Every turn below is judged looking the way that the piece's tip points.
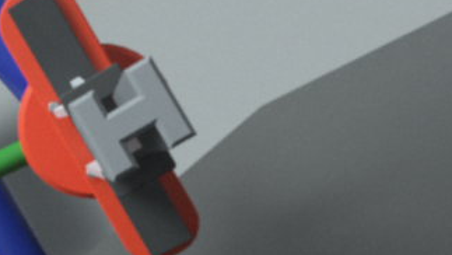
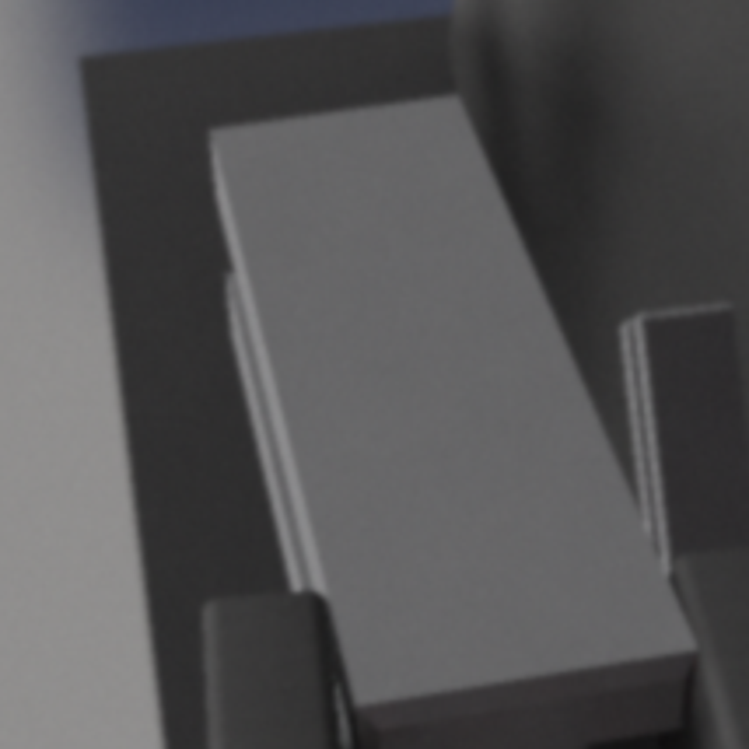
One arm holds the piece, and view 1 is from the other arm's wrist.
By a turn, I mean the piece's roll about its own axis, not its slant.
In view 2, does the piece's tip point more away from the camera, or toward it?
away
